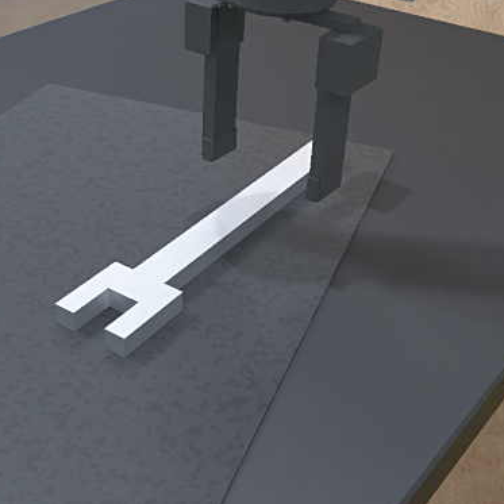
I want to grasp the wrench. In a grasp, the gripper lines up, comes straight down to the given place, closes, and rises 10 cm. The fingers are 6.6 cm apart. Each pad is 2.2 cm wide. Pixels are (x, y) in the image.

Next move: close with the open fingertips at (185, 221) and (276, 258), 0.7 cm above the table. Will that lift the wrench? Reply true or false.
true
